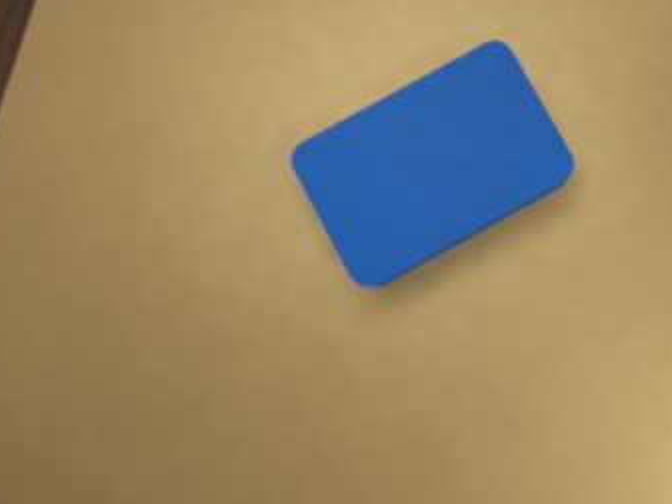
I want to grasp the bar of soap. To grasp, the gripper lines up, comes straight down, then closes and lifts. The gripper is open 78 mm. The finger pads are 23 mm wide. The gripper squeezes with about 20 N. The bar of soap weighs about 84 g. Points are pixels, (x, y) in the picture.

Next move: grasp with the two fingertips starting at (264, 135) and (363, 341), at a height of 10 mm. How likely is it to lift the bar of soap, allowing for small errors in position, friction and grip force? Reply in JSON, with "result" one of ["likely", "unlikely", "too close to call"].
{"result": "too close to call"}
